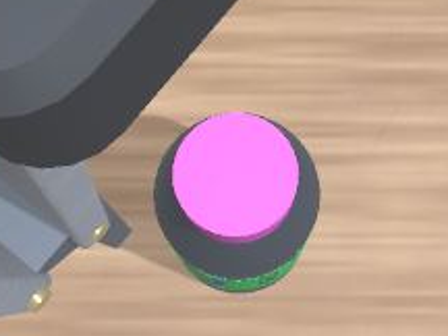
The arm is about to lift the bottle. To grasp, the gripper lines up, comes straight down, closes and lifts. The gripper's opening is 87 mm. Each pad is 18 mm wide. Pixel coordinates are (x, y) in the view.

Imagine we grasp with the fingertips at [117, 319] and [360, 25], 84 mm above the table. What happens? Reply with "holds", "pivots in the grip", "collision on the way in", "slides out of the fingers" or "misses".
holds
